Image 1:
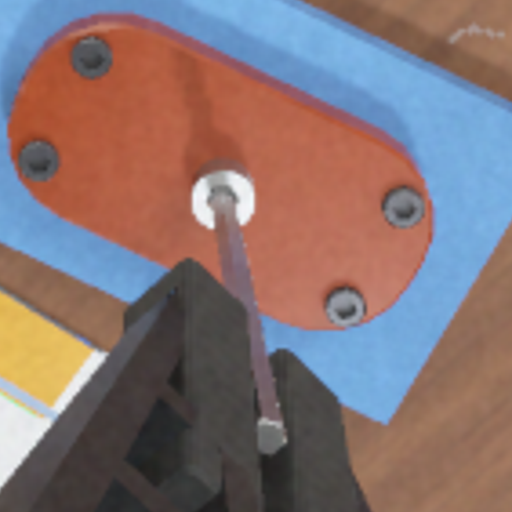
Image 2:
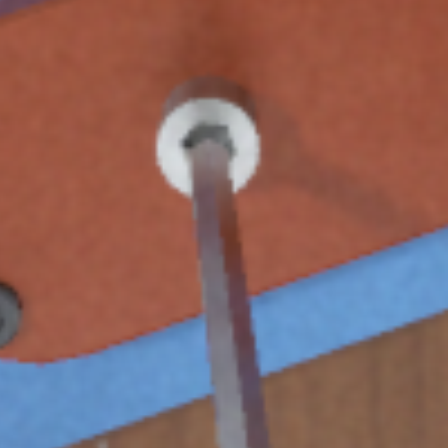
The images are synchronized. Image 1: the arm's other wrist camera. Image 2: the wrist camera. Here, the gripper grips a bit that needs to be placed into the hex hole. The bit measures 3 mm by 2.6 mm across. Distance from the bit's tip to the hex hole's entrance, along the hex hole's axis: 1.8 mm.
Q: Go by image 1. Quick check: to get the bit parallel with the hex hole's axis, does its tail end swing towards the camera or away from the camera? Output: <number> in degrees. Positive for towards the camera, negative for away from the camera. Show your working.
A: Leading end at [223, 206]
50 mm back along its center line: [249, 341]
If it were straight, that would be at [241, 407]
The difference has a component of 64.2 px towards the camera
At about 10.78 px/mm, that's 64.2 / 10.78 = 6.0 mm
Its tail end leans asin(6.0 / 50) = 7° that way, so its leading end points away from the camera
So: -7

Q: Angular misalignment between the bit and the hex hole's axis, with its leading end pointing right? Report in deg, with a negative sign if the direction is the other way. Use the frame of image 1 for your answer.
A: -1

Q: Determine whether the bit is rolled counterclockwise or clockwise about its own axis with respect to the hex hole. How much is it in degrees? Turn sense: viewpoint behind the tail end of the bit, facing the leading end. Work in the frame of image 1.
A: clockwise, 19 deg

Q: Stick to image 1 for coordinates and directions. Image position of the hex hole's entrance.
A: [223, 200]

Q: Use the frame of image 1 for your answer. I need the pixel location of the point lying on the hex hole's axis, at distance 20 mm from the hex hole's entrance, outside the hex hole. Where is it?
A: [229, 268]

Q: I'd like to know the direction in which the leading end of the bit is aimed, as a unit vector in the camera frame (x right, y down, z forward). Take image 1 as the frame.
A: [0.09, -0.18, 0.98]

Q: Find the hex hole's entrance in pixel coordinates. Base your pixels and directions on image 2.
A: [207, 148]

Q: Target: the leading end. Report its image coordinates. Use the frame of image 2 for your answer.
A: [207, 158]

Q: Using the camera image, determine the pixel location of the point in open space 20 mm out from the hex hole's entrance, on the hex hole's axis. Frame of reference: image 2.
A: [201, 273]

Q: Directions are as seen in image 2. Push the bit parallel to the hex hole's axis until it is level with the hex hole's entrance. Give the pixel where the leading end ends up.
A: [208, 148]

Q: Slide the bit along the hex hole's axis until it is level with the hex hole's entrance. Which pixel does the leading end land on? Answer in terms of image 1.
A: [223, 200]
